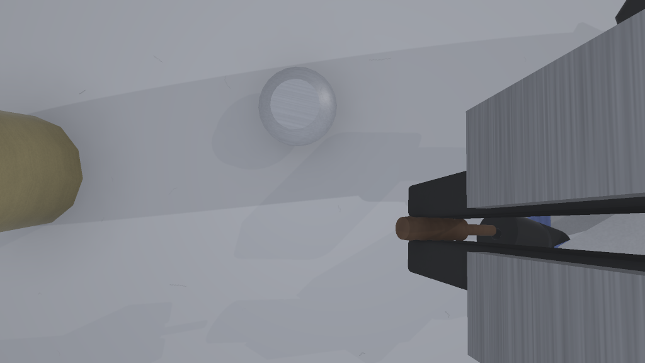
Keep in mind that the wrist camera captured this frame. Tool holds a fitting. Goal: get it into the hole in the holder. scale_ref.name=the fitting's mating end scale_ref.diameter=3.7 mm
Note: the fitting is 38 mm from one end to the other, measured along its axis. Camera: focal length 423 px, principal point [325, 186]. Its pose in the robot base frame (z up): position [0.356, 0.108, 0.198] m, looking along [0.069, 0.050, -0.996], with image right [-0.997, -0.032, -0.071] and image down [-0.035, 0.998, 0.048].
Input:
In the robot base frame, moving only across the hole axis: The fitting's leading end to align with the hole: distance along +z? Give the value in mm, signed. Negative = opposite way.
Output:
-1.8
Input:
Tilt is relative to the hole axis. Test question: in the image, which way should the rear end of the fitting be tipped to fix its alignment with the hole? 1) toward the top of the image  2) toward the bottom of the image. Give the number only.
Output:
1
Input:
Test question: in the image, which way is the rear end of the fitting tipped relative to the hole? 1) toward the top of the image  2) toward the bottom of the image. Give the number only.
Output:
2
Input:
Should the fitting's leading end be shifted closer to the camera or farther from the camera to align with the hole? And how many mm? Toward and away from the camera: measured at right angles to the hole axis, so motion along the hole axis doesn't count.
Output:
farther, 2.0 mm
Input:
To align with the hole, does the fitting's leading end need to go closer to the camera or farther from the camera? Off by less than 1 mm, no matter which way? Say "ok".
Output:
farther
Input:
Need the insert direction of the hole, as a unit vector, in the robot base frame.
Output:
[-0.84, 0.27, -0.48]
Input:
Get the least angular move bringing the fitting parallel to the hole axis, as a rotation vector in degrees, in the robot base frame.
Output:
[7, 2, -10]
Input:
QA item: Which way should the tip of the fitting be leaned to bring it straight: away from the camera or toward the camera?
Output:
The tip should be leaned 3° toward the camera.
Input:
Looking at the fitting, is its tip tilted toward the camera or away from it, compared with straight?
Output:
away
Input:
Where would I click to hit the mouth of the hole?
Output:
[496, 234]
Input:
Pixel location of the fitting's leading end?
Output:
[492, 230]
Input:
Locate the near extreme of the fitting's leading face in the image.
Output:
[496, 231]
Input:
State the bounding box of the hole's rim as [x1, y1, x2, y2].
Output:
[491, 228, 501, 239]
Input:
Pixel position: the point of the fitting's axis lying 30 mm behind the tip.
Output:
[424, 228]
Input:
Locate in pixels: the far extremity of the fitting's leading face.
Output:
[487, 229]
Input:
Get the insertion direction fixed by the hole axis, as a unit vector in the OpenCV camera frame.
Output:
[0.86, 0.28, 0.43]
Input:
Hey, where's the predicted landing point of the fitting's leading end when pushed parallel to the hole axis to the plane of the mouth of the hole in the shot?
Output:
[501, 233]
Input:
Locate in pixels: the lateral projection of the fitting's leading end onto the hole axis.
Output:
[486, 230]
